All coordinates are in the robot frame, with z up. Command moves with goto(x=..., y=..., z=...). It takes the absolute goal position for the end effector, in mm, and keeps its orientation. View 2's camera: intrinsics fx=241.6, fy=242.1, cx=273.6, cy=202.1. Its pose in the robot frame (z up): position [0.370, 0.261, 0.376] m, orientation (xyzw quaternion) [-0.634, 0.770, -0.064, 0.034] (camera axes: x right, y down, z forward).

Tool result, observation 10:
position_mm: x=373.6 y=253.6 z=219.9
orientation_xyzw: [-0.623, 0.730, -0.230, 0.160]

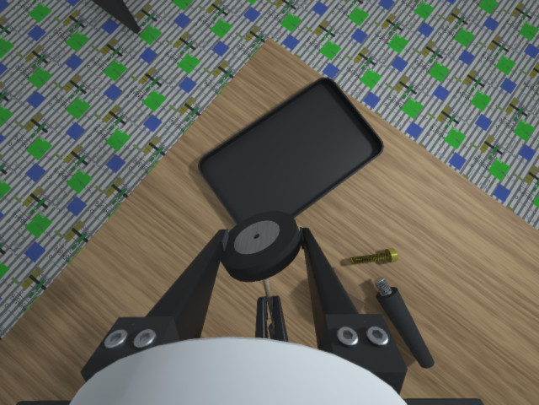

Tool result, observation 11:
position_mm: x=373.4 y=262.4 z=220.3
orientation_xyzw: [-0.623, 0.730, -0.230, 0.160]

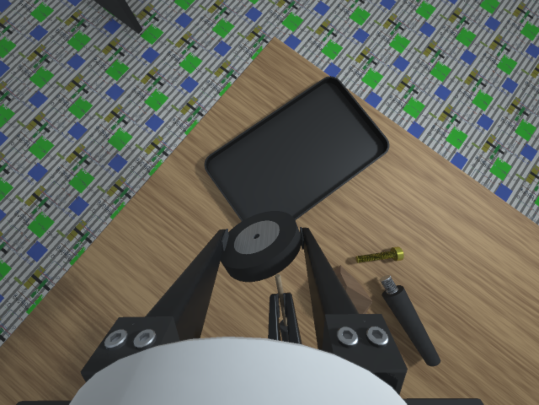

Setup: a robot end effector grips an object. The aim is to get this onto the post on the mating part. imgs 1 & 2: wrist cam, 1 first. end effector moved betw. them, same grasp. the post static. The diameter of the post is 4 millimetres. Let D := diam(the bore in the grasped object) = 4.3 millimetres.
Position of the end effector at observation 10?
x=373.6 y=253.6 z=219.9
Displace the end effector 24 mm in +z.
goto(x=373.4, y=262.4, z=244.3)
